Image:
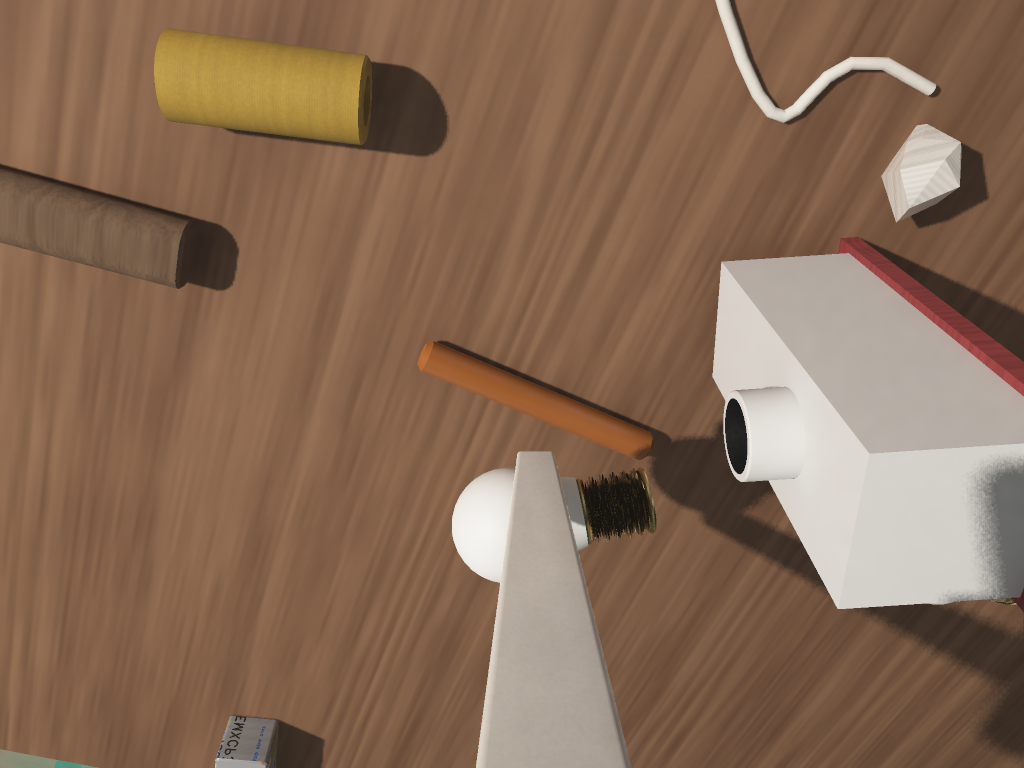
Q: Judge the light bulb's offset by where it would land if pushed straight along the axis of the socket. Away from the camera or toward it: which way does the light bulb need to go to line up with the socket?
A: toward
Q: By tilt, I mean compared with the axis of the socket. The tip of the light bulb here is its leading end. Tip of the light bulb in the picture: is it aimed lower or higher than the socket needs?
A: higher
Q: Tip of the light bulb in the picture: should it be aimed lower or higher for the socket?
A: lower
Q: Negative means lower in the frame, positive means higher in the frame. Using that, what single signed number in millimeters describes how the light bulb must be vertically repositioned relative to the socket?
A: +14 mm
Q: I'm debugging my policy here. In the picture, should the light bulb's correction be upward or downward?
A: Upward
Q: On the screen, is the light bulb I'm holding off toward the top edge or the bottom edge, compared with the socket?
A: bottom
